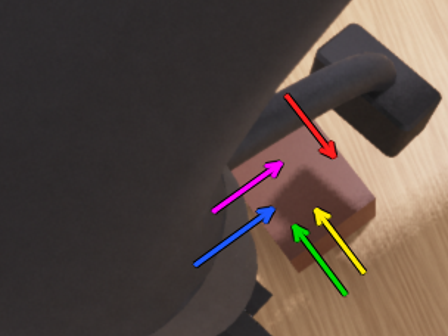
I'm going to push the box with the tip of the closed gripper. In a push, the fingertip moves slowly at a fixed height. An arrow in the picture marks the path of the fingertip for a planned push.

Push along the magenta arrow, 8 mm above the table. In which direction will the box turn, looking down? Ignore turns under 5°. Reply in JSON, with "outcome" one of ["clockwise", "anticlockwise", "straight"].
{"outcome": "clockwise"}
